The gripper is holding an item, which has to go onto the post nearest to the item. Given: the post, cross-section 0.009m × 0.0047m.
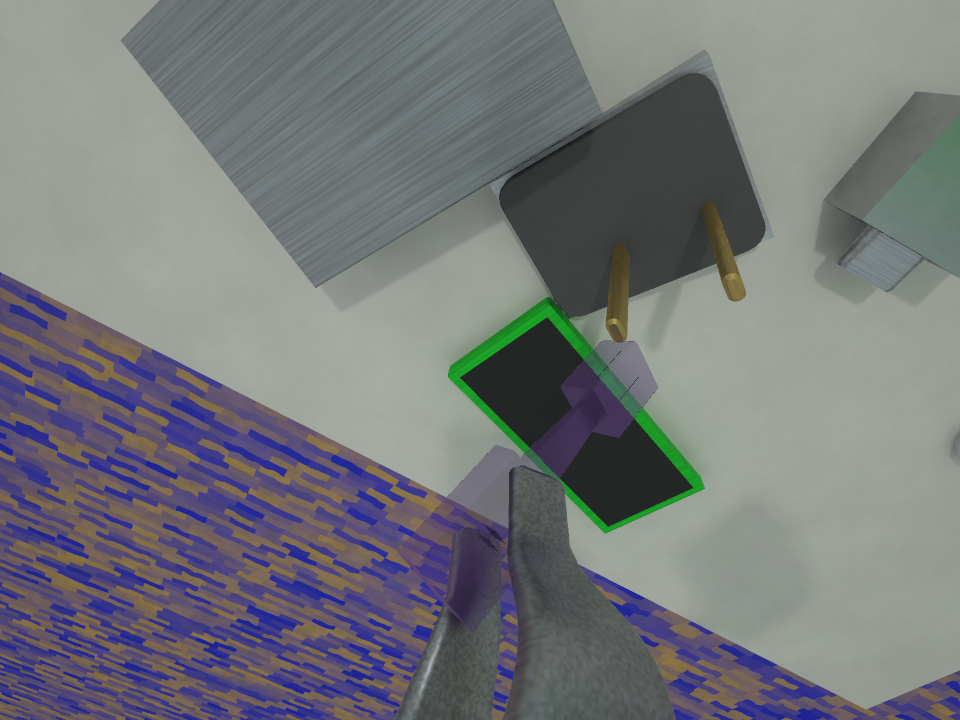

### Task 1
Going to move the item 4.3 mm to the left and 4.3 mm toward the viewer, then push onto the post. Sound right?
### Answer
Not yet. Tilt the item's tail end 30° to the right and 13° toward the viewer, pivoting on its leading end. Then make that move, and push it straight on.

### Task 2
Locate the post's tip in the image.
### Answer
(616, 332)

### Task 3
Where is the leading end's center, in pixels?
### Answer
(629, 363)

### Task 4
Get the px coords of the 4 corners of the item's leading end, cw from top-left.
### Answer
(600, 339), (636, 340), (659, 388), (623, 384)

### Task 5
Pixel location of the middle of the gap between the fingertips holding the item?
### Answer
(505, 506)

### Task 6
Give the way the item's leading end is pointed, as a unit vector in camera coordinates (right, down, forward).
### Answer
[0.66, -0.63, 0.41]

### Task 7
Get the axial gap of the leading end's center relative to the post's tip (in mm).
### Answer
9.8 mm

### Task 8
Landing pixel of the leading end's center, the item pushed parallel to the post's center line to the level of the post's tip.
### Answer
(630, 345)

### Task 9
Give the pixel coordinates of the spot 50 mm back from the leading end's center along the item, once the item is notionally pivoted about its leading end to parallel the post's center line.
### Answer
(626, 499)
